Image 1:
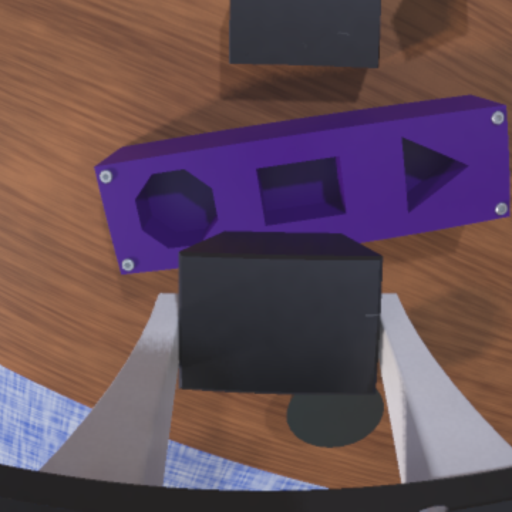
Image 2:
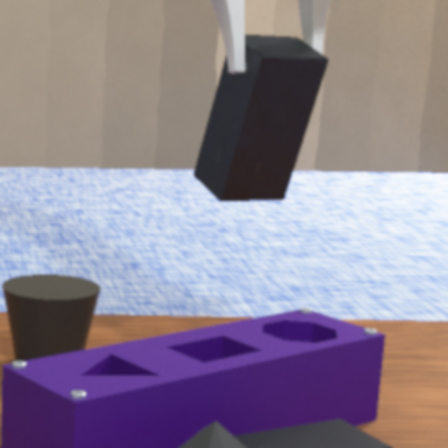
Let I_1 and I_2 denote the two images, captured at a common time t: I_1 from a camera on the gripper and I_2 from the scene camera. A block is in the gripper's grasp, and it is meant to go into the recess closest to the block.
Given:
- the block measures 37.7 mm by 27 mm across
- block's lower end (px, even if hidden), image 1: (282, 273)
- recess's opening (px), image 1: (302, 191)
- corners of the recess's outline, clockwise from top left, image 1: (255, 168), (339, 156), (346, 213), (265, 226)
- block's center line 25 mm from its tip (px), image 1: (281, 285)
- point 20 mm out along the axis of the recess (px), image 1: (304, 204)
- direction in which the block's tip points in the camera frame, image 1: [0.05, 0.06, 1.00]
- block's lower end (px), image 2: (238, 188)
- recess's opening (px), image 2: (213, 348)
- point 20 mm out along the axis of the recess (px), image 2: (216, 310)
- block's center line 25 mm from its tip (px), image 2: (251, 142)
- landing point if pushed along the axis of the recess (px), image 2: (227, 343)
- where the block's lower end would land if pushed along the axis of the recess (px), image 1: (278, 200)
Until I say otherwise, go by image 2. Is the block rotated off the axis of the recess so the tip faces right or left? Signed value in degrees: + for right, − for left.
-11
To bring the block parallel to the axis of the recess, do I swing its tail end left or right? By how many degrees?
left, 11°
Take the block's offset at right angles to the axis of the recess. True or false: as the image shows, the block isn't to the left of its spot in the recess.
True
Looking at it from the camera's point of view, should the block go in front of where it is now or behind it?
front
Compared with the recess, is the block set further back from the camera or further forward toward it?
Further back
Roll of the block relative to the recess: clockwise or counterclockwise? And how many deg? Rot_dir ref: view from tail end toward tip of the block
clockwise, 10°
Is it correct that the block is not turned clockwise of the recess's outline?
No
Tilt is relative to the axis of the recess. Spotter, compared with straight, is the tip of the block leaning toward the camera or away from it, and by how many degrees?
Away from the camera, 14°
